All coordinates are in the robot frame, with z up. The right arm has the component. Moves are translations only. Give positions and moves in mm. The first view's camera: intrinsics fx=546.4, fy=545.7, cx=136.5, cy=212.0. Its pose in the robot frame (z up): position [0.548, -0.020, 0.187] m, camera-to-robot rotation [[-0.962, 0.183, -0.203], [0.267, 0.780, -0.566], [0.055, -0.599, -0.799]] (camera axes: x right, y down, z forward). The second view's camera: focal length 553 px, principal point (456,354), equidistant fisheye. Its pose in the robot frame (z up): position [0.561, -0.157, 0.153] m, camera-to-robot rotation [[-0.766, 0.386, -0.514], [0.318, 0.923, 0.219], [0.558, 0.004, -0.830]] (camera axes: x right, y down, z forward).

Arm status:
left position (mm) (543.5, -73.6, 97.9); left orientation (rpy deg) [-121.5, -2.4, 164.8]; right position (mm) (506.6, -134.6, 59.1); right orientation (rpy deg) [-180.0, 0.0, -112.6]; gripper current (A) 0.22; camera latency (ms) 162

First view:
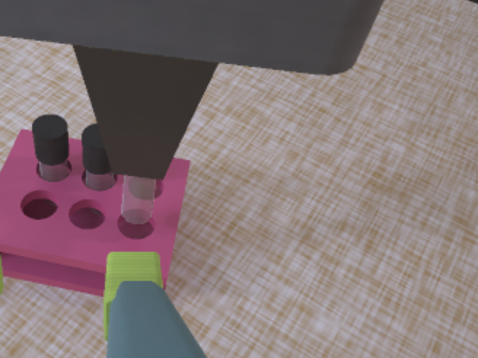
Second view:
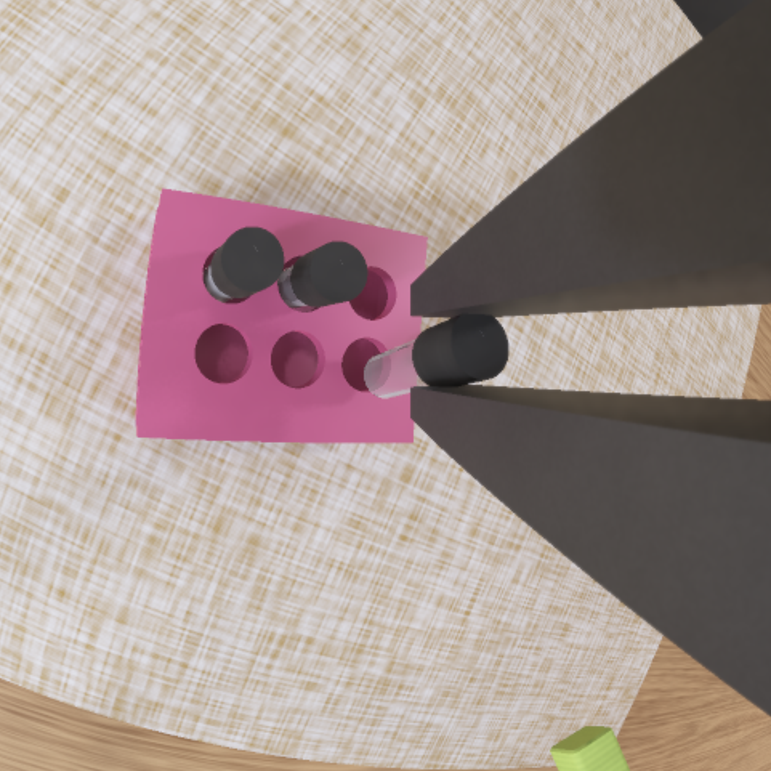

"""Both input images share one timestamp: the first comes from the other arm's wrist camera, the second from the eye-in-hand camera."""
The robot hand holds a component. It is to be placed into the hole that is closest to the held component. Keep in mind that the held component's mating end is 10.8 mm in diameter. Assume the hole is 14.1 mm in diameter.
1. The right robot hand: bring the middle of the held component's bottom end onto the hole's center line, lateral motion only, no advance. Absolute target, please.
(505.5, -137.0, 59.1)
